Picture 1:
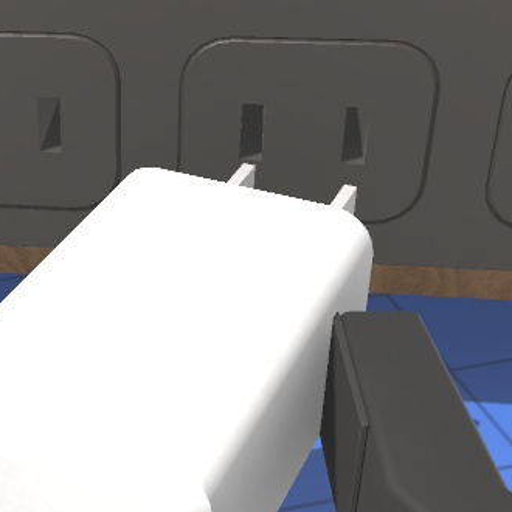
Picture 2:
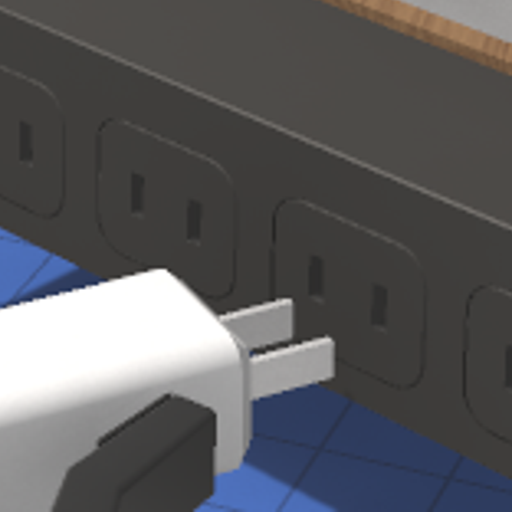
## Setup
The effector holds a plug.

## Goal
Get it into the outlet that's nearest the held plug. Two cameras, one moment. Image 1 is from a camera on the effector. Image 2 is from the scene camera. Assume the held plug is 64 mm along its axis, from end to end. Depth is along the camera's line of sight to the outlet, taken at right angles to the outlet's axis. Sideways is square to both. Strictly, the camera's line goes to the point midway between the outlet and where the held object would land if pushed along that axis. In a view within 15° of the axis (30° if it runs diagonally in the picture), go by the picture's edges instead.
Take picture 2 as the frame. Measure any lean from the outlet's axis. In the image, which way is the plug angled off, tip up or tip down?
Tip down
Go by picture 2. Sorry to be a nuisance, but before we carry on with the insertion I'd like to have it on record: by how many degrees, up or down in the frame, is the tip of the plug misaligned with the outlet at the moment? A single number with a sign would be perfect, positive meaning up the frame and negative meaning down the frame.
-12°
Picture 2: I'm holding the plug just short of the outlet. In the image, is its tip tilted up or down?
Down
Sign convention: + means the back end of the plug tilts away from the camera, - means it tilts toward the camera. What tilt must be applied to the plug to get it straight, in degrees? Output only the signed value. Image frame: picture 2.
-16
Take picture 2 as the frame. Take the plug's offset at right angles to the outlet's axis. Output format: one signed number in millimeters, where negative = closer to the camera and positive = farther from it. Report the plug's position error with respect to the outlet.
3.4
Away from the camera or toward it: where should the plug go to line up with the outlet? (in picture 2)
Toward it
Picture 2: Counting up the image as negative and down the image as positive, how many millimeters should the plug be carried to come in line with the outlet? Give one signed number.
-3.3 mm
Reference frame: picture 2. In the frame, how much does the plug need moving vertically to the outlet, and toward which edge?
3.3 mm, toward the top edge
